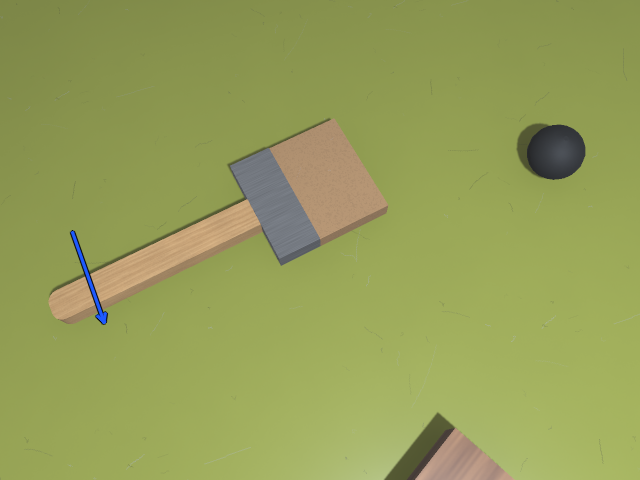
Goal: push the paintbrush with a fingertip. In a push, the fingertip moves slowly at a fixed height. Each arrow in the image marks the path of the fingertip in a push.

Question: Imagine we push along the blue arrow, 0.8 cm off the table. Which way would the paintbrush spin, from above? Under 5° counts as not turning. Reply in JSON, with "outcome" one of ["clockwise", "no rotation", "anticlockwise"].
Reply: {"outcome": "anticlockwise"}

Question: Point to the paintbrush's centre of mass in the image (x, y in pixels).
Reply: (257, 214)
